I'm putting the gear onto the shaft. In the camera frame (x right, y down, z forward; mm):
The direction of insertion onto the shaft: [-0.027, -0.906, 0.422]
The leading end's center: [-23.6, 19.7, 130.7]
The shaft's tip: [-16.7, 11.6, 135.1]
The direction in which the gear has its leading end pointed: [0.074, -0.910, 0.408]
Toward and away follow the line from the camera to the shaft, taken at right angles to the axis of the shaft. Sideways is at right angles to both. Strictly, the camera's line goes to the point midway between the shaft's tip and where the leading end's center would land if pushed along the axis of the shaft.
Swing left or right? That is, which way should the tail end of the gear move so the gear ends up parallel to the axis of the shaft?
right
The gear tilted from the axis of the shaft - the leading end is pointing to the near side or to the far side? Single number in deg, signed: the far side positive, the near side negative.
-2
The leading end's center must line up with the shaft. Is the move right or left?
right
